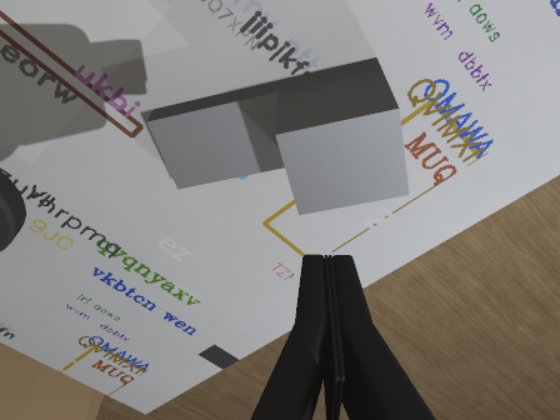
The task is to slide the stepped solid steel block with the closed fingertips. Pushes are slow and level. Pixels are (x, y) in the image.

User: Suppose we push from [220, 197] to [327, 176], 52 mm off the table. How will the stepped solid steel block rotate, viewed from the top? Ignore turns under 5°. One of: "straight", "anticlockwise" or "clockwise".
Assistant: anticlockwise
